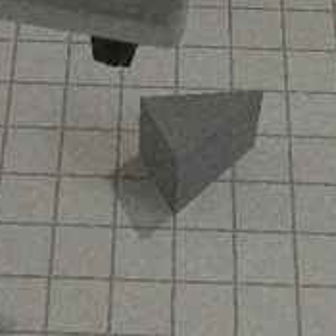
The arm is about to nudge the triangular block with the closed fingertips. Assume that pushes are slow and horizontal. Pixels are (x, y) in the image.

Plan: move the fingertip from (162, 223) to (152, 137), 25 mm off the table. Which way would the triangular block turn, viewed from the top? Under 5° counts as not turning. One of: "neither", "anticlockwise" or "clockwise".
clockwise
